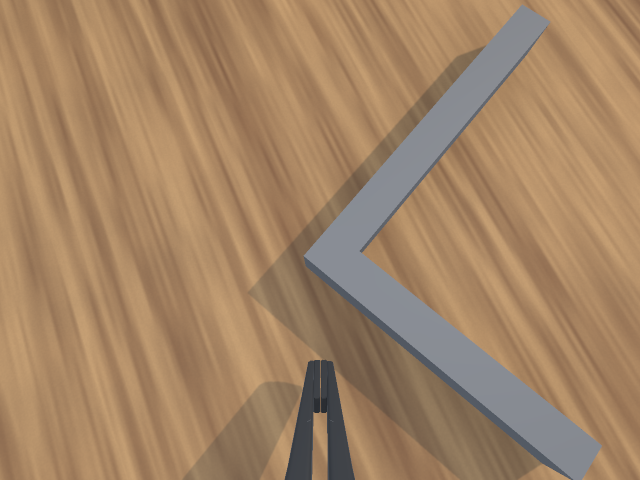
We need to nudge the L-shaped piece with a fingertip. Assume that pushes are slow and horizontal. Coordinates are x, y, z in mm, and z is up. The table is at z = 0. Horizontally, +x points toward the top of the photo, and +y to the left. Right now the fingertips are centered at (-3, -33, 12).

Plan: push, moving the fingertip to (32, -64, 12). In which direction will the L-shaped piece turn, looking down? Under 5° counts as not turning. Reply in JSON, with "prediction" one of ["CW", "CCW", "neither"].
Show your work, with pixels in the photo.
The push goes from (320, 367) to (400, 268).
In the photo, it goes mostly up.
The center of mass is at (438, 221).
The push's line passes through the center of mass.
Pushing up, through the center of mass, slides it with almost no turn.
Answer: {"prediction": "neither"}

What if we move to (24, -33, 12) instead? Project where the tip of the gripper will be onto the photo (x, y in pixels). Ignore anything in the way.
(319, 289)

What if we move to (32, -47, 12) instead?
(356, 268)

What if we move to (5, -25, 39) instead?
(292, 345)
